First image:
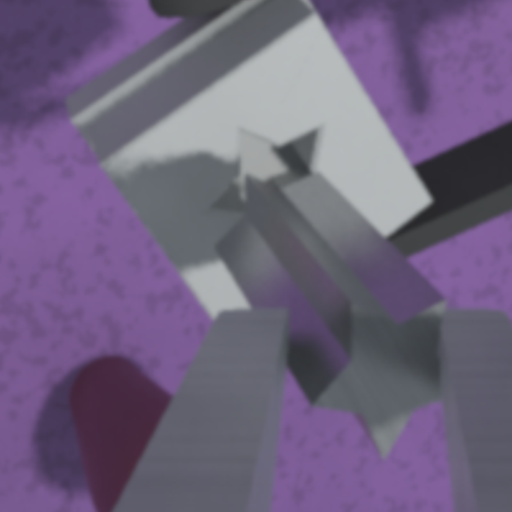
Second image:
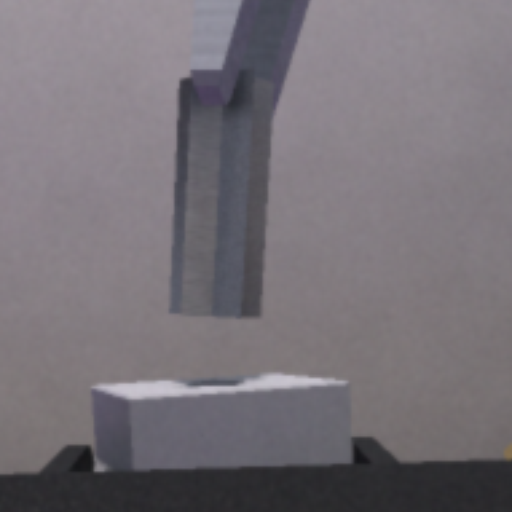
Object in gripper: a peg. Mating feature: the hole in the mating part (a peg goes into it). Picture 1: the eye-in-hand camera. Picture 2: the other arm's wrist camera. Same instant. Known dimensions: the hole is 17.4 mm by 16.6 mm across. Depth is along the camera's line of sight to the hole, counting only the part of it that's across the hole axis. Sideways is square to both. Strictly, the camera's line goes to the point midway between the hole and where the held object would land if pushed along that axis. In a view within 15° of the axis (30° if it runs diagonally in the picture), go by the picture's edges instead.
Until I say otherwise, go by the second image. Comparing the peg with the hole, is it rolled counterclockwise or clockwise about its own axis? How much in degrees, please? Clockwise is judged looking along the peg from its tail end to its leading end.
3° clockwise
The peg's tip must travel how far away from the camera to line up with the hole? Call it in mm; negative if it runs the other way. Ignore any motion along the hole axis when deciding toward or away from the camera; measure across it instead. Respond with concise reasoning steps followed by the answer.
The second image: leading end at (213, 316), hole at (210, 383)
The first image: leading end at (276, 224), hole at (276, 185)
Let g be the gap along the axis, d the offset away from the second image's camera, and s the offset to the right in the second image
s ≈ 1.0 mm
In the second image it looks 11.1 mm out along the axis: 1.0 g + 0.06 d = 11.1
In the first image it looks -2.5 mm across the axis (right is positive): -0.96 d + 0.26 s = -2.5
Solving: g = 10.9 mm, d = 2.9 mm
Answer: -2.9
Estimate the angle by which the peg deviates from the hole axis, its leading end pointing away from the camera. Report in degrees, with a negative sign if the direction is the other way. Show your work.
Leading end at (213, 316)
30 mm back along its center line: (223, 126)
If it were straight, that would be at (204, 128)
The difference has a component of 1.5 px toward the camera
At about 1.36 px/mm, that's 1.5 / 1.36 = 1.1 mm
Its tail end leans asin(1.1 / 30) = 2° that way, so its leading end points away from the camera
Answer: 2
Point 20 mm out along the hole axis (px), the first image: (323, 259)
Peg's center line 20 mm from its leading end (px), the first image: (330, 293)
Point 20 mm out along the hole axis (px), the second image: (204, 259)
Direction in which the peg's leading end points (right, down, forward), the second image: [-0.05, 0.99, 0.16]
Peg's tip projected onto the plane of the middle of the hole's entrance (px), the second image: (217, 382)
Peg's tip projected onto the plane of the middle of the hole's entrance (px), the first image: (254, 186)
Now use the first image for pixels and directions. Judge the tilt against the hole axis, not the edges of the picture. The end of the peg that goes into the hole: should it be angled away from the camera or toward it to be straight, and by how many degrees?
Toward the camera, 5°
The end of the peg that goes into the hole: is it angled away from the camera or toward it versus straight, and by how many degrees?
Away from the camera, 5°
